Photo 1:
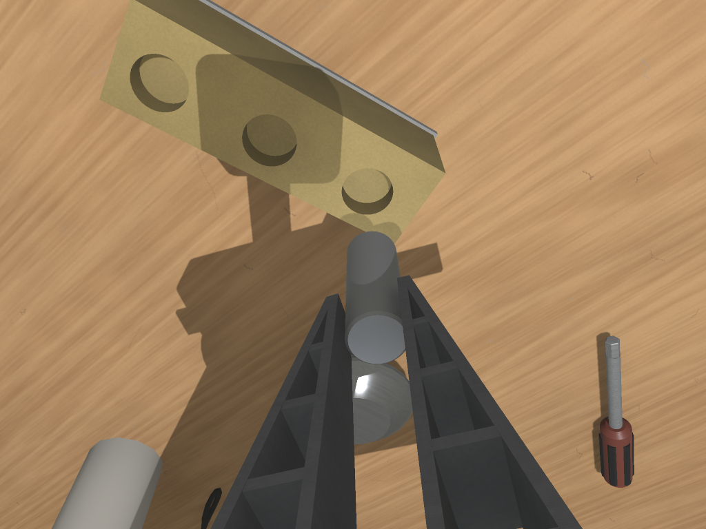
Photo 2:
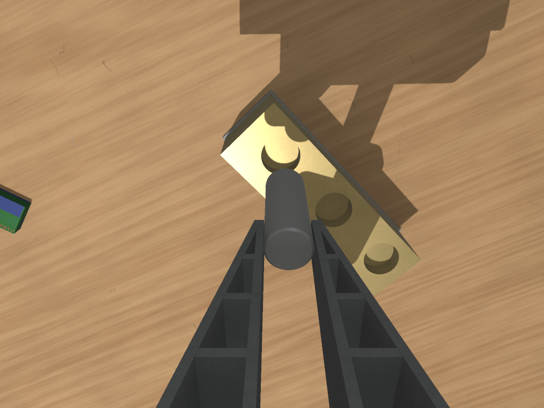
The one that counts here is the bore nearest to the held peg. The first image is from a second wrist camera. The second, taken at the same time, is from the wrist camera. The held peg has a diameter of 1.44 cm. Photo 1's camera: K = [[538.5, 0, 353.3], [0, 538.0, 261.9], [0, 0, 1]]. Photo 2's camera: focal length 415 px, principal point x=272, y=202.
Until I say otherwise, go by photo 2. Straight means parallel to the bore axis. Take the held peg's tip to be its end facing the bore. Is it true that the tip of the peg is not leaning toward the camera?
No

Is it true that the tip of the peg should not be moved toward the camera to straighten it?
Yes

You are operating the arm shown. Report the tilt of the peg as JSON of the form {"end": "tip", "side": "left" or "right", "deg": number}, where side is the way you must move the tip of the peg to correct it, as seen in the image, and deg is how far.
{"end": "tip", "side": "left", "deg": 3.5}

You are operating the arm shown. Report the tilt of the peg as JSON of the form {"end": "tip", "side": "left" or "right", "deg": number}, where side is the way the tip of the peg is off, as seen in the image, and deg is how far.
{"end": "tip", "side": "right", "deg": 3.5}

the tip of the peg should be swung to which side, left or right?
left

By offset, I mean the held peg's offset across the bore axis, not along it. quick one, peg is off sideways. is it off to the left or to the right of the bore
to the left
